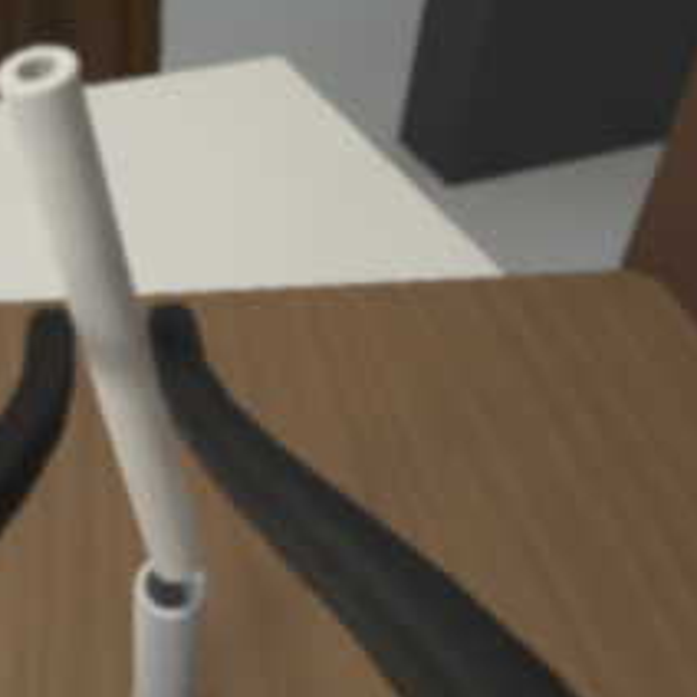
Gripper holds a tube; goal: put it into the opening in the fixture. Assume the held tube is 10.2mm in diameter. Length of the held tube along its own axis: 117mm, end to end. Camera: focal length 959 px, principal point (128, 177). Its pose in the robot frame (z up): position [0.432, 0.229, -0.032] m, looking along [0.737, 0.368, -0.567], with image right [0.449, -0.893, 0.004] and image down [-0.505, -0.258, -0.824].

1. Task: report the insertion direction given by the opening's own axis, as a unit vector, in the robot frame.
[0.00, 0.00, -1.00]
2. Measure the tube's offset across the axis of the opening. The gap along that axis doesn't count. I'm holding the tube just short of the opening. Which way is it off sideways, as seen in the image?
Right.
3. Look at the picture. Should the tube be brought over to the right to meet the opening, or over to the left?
left
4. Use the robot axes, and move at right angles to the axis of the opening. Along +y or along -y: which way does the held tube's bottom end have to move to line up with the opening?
+y
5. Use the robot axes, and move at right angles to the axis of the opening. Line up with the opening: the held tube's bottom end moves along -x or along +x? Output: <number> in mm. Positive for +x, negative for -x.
0.5
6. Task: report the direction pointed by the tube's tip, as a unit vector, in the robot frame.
[0.16, -0.13, -0.98]
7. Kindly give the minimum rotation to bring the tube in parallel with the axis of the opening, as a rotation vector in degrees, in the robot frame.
[7, 9, 0]
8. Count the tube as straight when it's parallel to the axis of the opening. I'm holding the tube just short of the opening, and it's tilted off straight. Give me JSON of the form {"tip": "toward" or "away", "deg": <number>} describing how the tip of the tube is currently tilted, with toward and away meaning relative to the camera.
{"tip": "away", "deg": 6}
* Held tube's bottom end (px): (177, 557)
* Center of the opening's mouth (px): (170, 585)
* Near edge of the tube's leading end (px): (176, 582)
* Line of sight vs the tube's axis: 30°
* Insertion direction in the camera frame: [0.00, 0.82, 0.57]
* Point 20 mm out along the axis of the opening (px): (173, 525)
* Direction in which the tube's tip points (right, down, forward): [0.18, 0.76, 0.63]
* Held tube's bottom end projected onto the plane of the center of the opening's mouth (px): (175, 590)
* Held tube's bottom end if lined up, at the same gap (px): (172, 552)
